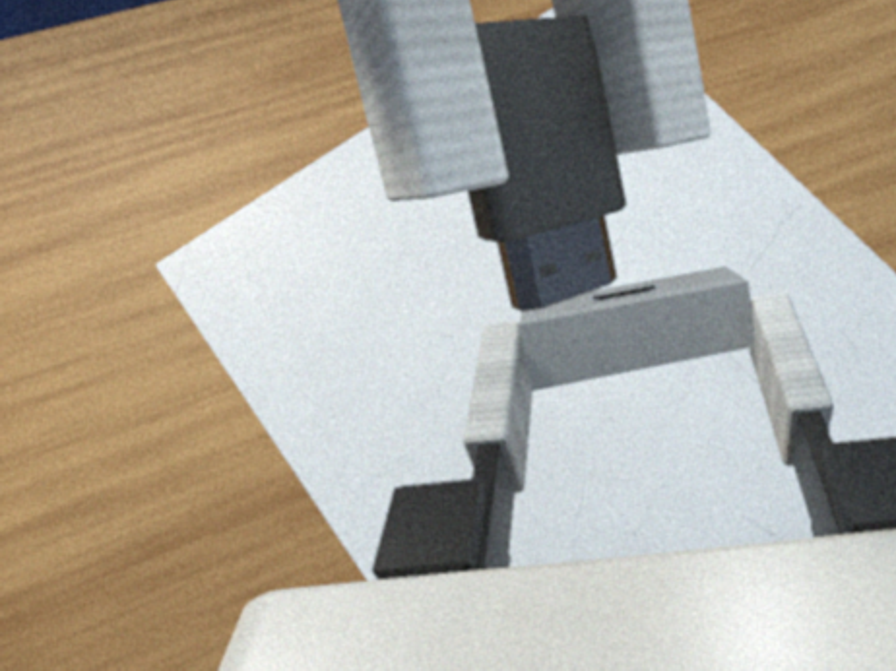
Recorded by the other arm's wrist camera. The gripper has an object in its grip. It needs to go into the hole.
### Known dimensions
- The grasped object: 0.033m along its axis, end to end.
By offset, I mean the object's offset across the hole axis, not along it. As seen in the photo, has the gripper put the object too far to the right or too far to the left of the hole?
It has put it too far to the left.
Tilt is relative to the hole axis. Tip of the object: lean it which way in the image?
Left
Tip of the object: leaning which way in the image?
Right
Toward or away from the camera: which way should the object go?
Away from the camera
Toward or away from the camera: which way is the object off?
Toward the camera
